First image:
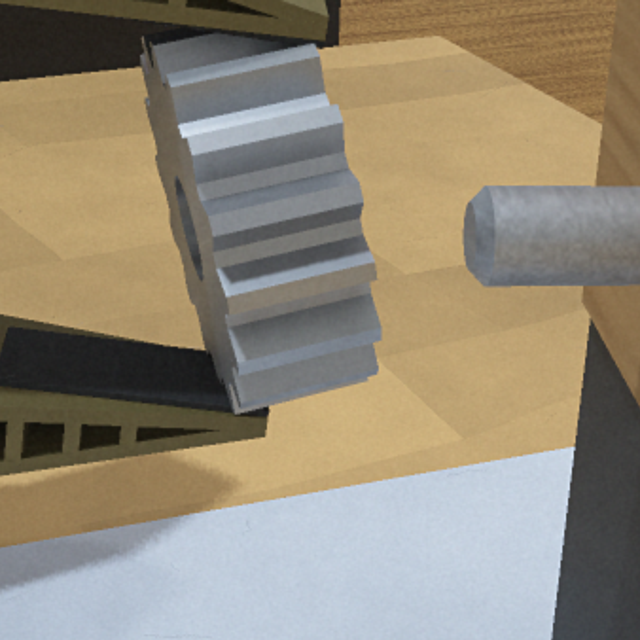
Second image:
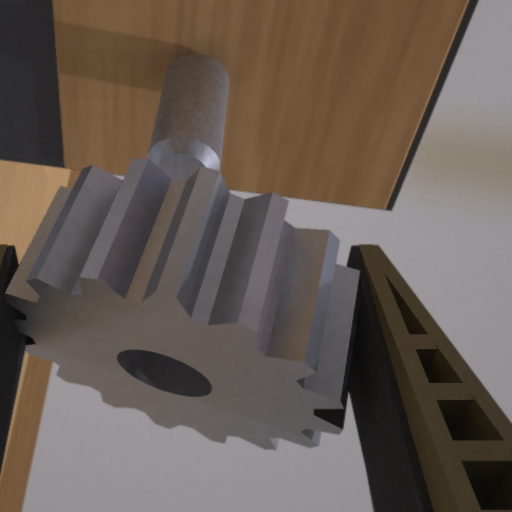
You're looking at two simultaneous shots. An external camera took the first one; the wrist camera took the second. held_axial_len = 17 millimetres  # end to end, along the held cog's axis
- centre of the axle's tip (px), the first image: [469, 236]
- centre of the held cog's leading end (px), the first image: [324, 197]
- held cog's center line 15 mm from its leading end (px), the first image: [208, 224]
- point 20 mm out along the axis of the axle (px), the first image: [314, 236]
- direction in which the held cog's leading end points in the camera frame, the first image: [0.95, -0.25, 0.20]
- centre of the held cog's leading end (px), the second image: [200, 261]
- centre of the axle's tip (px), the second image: [182, 172]
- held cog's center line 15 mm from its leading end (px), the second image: [169, 356]
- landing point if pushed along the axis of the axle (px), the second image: [210, 172]
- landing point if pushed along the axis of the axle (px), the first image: [471, 197]
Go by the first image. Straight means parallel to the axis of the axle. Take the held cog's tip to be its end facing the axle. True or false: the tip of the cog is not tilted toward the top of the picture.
False
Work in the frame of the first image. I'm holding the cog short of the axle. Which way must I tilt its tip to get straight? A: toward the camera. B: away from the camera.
A
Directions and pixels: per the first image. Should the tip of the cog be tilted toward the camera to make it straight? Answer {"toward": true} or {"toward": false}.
{"toward": true}
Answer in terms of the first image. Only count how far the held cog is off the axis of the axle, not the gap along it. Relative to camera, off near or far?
Near
